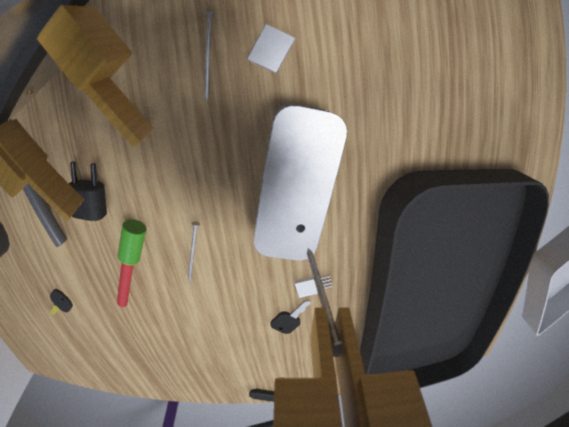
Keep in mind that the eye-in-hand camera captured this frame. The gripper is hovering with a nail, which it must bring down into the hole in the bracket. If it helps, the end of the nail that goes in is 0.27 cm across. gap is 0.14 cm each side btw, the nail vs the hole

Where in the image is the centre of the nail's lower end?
[308, 248]
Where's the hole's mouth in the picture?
[300, 228]
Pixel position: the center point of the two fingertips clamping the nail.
[329, 322]
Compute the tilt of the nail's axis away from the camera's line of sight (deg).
33 degrees
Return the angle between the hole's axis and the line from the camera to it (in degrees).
29 degrees
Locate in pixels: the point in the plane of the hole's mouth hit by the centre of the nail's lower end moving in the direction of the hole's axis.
[299, 206]
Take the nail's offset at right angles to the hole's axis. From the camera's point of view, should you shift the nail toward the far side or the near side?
The far side
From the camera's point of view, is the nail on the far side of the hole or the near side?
The near side
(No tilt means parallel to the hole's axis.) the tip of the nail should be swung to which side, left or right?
right
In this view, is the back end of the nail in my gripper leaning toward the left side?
No
